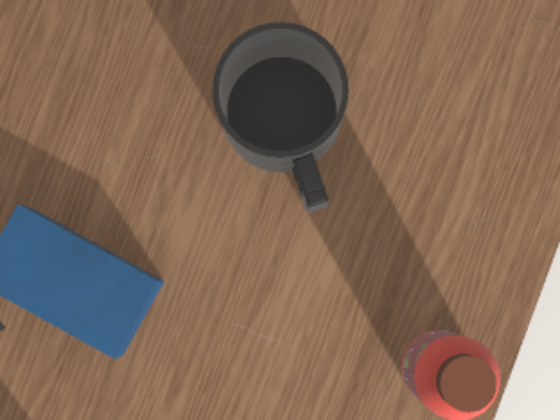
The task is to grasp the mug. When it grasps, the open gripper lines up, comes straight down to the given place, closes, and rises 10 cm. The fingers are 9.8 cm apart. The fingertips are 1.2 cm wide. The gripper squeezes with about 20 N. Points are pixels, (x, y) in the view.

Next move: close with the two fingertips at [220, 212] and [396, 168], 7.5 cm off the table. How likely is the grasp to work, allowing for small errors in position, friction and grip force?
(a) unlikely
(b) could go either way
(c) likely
b
